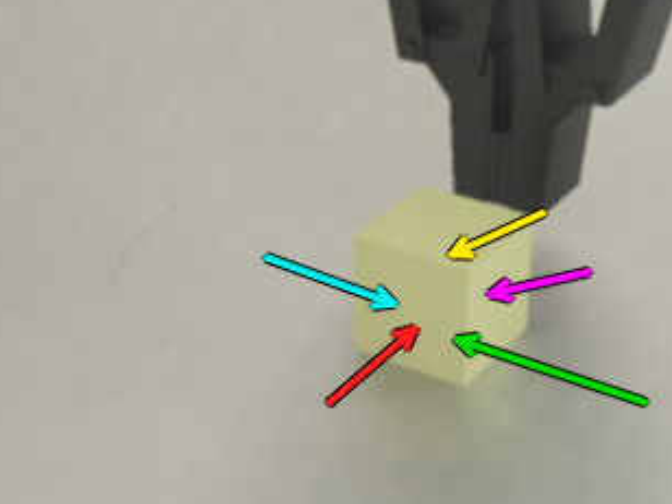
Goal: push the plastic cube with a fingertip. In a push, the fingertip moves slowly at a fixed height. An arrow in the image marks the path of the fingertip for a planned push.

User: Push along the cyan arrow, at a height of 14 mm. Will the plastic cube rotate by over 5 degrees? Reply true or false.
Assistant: true
